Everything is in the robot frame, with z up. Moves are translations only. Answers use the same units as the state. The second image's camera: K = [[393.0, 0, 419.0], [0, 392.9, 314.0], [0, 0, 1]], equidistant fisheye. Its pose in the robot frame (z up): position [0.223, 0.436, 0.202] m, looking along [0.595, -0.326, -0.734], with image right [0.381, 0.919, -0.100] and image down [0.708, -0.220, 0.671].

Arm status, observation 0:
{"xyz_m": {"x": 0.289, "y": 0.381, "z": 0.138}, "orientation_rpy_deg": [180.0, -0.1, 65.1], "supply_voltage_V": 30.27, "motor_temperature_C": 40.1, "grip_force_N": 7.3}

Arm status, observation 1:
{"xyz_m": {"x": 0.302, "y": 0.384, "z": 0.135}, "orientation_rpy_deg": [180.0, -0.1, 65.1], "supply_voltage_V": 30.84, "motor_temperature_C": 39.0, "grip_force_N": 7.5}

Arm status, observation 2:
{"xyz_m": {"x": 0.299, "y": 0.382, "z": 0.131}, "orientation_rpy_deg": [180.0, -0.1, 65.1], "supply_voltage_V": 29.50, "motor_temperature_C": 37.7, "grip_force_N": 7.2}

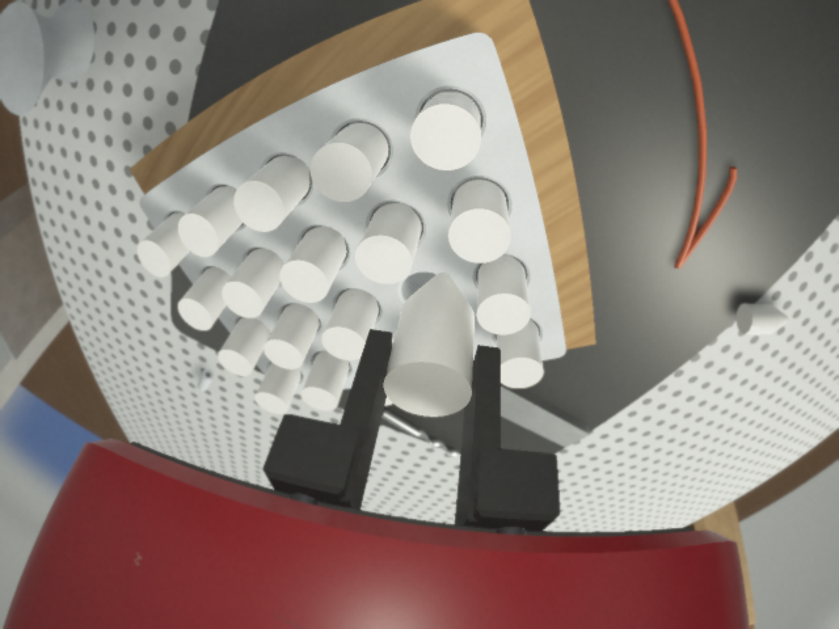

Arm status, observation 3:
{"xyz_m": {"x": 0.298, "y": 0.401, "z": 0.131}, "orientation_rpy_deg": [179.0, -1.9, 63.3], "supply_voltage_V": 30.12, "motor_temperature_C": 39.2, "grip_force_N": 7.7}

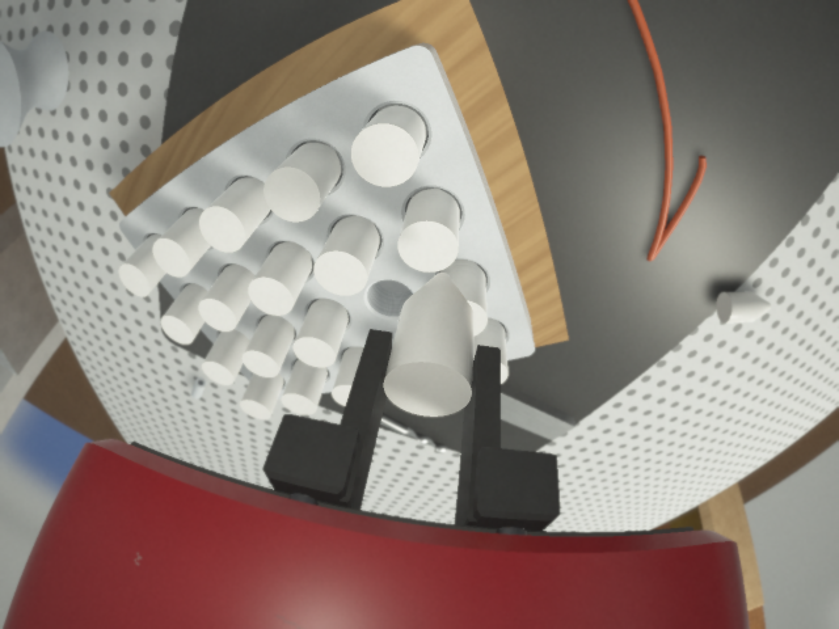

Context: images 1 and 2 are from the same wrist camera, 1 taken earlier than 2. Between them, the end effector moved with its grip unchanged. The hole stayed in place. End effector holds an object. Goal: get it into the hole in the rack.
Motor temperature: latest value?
39.2 C
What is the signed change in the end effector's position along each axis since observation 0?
{"x": 0.009, "y": 0.020, "z": -0.007}
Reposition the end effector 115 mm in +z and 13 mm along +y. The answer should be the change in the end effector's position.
{"x": 0.000, "y": 0.013, "z": 0.115}
